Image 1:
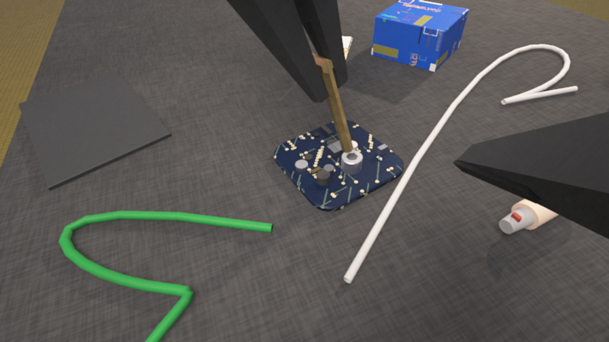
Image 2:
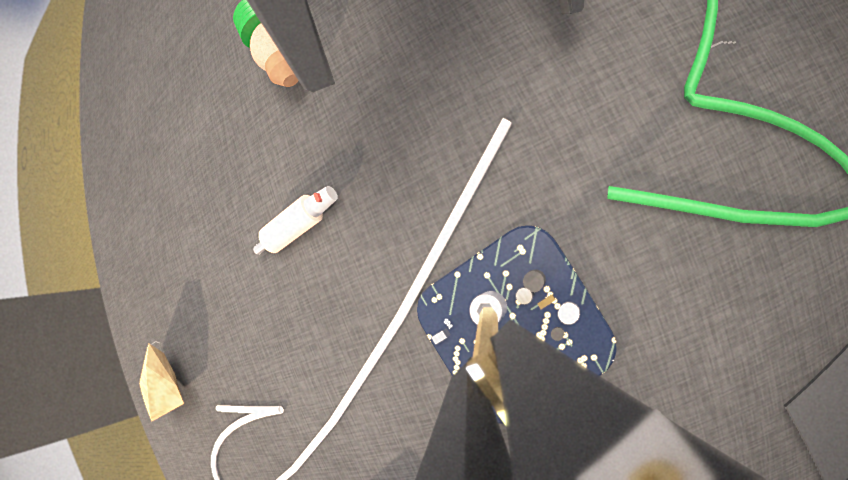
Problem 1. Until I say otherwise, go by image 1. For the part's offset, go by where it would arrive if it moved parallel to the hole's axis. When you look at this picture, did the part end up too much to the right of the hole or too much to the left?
left
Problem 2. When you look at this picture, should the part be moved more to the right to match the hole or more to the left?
right
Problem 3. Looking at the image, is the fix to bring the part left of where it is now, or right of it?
The fix is to bring it right.
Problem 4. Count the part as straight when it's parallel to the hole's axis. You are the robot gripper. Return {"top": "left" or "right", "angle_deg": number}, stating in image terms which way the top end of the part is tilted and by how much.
{"top": "left", "angle_deg": 15}
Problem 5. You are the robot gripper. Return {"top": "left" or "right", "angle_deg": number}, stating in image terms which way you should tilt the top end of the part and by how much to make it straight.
{"top": "right", "angle_deg": 15}
